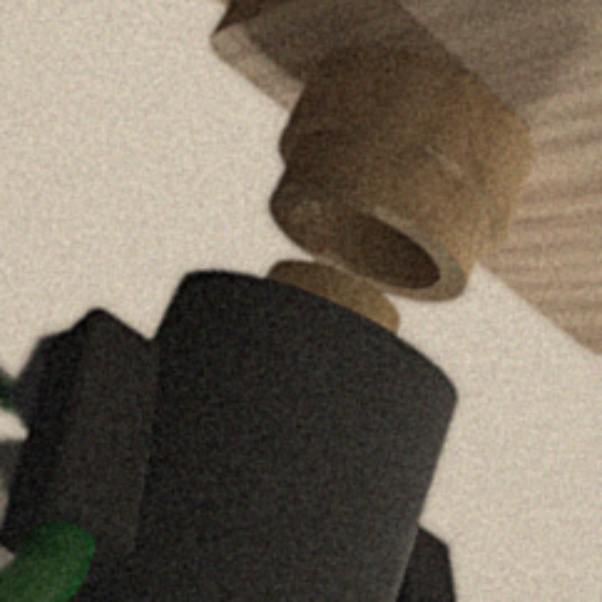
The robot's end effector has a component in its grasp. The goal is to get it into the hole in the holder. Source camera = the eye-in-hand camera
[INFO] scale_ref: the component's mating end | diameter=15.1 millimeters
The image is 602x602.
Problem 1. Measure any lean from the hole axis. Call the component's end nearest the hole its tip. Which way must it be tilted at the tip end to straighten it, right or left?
right
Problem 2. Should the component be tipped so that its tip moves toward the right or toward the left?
Its tip should move toward the right.
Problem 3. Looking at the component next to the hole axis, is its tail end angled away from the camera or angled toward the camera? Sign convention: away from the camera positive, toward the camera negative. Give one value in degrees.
1
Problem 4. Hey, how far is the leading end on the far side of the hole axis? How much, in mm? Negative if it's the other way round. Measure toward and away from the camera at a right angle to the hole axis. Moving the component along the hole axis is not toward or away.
5
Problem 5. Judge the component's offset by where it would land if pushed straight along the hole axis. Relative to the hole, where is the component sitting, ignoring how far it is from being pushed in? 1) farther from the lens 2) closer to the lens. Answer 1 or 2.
1
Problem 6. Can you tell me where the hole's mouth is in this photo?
[364, 246]
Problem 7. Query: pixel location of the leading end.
[335, 292]
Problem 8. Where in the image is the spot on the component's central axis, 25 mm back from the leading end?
[237, 536]
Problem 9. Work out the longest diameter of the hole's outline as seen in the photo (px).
150 px
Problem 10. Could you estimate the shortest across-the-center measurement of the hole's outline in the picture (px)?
55 px
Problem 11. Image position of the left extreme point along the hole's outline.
[297, 215]
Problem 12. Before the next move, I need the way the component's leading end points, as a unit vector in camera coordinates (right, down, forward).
[0.37, -0.77, 0.51]
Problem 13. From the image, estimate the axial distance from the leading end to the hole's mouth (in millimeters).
4 mm
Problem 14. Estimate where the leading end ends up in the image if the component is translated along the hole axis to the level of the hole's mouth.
[350, 259]
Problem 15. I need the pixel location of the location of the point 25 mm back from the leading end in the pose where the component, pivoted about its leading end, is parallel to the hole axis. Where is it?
[229, 532]
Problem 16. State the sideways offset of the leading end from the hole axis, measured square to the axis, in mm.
5 mm
